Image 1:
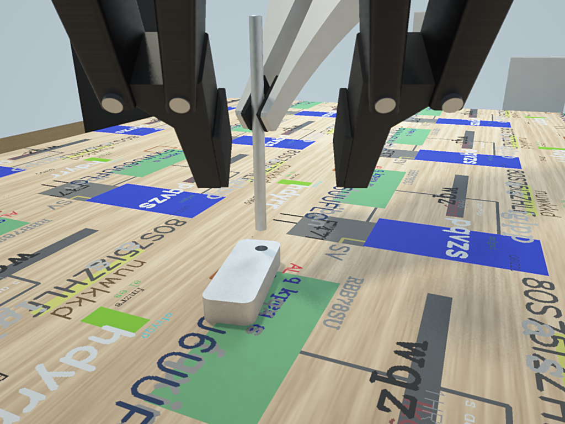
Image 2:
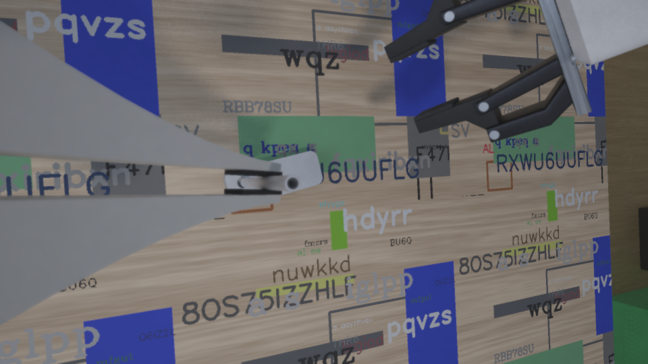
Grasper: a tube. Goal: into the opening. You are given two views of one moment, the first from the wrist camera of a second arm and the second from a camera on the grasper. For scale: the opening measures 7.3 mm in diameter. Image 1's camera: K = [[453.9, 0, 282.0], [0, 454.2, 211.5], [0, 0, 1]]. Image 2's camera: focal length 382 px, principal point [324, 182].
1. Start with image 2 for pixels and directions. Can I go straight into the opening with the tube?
Yes. It's lined up and straight, so guide it straight in.
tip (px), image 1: [260, 228]
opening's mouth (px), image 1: [261, 248]
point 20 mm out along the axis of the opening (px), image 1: [260, 214]
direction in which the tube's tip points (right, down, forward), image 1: [0.01, 0.93, 0.36]
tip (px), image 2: [245, 182]
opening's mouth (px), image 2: [242, 182]
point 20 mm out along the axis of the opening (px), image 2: [247, 182]
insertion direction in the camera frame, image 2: [-0.36, 0.00, 0.93]
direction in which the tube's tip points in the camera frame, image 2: [-0.36, 0.00, 0.93]
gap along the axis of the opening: 12 mm
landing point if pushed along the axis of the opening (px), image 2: [242, 182]
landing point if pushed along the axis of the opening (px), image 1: [261, 248]

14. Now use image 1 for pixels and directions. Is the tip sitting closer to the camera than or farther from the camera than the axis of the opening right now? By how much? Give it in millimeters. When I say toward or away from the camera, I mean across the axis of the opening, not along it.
0 mm
